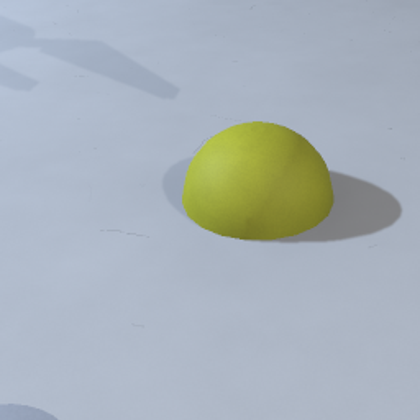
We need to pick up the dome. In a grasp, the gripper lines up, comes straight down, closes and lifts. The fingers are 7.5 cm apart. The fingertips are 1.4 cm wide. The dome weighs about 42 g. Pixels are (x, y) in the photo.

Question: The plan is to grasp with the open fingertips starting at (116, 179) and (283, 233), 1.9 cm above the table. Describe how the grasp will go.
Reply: The fingers miss it, and close on air.
